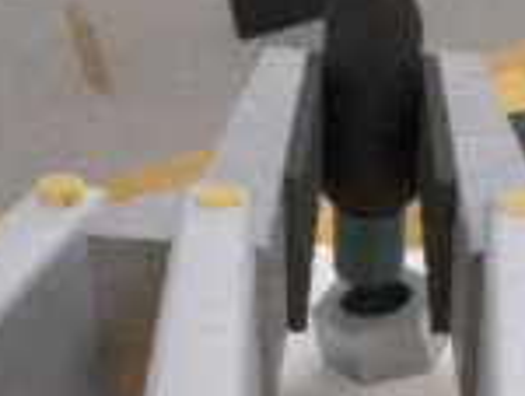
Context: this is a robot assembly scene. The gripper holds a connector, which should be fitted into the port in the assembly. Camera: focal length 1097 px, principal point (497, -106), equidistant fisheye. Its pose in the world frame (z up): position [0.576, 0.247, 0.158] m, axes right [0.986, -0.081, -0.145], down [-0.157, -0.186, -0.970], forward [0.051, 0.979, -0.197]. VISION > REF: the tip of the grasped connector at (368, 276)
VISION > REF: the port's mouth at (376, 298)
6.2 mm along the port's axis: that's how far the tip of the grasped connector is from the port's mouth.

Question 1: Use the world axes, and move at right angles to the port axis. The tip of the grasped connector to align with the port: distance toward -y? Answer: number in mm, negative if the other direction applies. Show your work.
Move to the right ≈ 0.4 mm, along [0.99, 0.14, 0.00]
Move away from the viewer ≈ 3.8 mm, along [-0.14, 0.99, 0.00]
y: 0.4 × 0.14 + 3.8 × 0.99 = 3.8 mm
Final answer: -3.8
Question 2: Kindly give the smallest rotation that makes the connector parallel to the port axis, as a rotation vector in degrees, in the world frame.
[1, -11, 0]
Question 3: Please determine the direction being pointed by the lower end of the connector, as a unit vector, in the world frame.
[-0.20, -0.02, -0.98]
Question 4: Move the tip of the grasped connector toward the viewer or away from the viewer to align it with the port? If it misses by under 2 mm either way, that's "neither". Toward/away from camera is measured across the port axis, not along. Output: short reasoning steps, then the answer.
Lower end at (368, 276), port at (376, 298)
Gap along the axis ≈ 6.2 mm
Pushed straight in, it lands at (376, 311)
Its miss has a component of 12.8 px toward the viewer
Scale that way ≈ 3.38 px/mm
Offset = 12.8 / 3.38 = 3.8 mm
Final answer: Away
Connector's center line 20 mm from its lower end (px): (370, 153)
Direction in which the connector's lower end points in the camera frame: [-0.05, 0.98, 0.16]
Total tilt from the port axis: 11°
